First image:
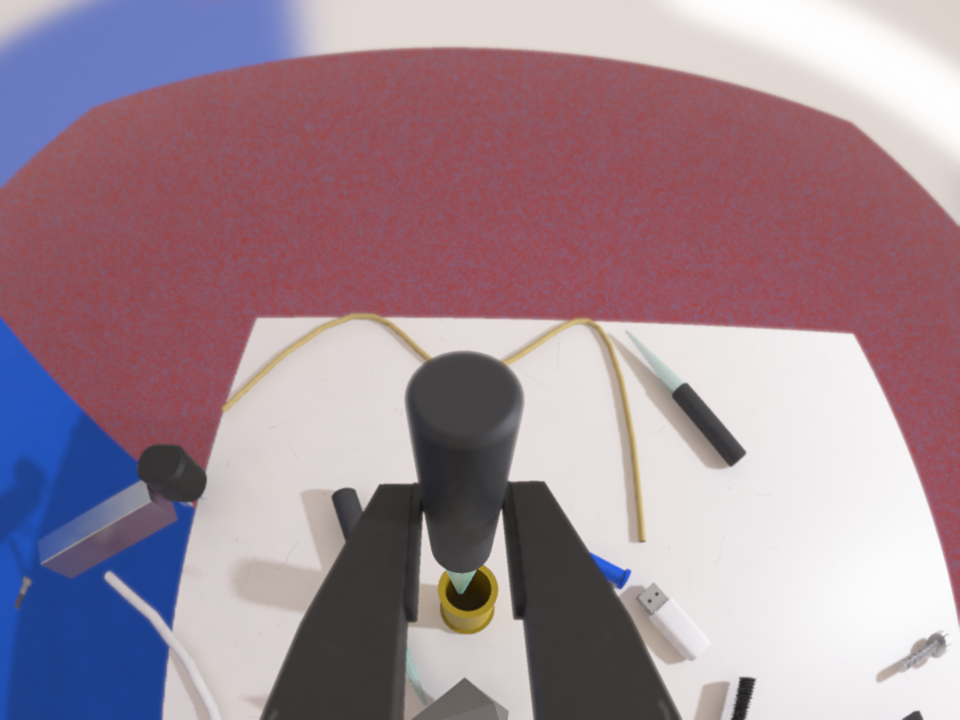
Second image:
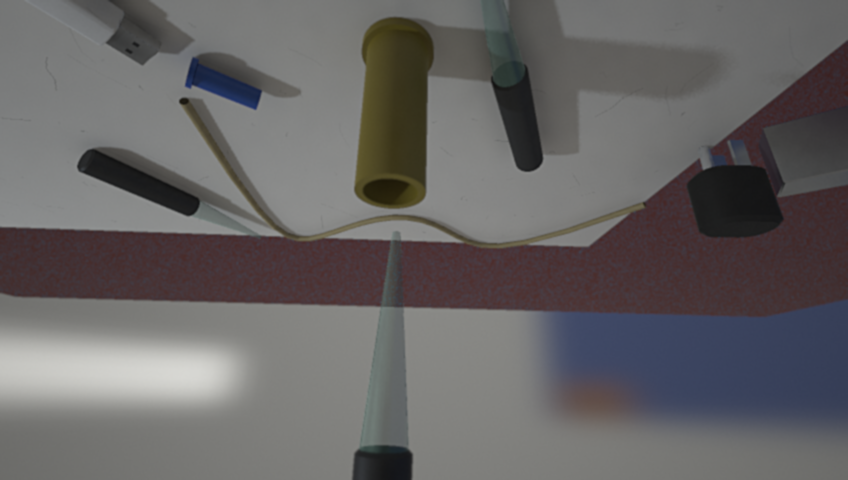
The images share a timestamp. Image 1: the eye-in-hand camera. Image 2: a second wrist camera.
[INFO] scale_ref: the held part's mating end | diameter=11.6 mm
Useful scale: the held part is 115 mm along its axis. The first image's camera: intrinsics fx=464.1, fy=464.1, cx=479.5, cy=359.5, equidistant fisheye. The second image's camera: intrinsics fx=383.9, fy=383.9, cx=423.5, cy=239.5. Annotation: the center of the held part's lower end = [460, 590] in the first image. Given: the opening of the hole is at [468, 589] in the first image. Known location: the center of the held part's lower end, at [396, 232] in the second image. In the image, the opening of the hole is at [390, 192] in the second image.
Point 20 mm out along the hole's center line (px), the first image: [468, 579]
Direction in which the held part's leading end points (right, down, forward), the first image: [-0.04, 0.63, 0.77]
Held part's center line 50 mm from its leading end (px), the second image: [385, 426]
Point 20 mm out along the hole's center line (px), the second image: [386, 254]
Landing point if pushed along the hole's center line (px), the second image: [398, 188]
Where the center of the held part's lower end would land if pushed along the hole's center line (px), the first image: [460, 596]
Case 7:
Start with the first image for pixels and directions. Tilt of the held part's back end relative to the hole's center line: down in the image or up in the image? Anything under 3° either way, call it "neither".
neither
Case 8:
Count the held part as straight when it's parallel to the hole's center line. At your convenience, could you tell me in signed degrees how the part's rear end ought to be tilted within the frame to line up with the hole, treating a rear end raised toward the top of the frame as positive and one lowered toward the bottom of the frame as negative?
-2°
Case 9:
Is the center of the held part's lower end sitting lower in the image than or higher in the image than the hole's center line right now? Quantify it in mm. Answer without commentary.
Lower, 3.0 mm
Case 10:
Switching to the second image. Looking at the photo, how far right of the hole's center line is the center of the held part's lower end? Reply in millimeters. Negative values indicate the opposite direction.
+2.4
